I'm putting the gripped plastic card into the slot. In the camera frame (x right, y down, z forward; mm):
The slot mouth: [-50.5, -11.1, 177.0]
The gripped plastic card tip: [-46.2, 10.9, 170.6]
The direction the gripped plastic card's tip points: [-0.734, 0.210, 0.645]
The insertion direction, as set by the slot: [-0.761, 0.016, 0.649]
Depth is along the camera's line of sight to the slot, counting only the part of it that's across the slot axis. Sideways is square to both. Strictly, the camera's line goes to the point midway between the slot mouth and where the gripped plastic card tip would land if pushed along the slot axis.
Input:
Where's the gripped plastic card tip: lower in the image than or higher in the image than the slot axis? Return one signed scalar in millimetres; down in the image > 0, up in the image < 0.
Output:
22

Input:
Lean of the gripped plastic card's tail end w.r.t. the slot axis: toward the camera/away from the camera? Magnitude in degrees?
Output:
Toward, 1 degree

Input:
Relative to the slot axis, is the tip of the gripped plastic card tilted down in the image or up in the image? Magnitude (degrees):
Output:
Down, 11 degrees

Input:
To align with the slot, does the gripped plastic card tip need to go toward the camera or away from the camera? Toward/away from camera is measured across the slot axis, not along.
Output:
Away
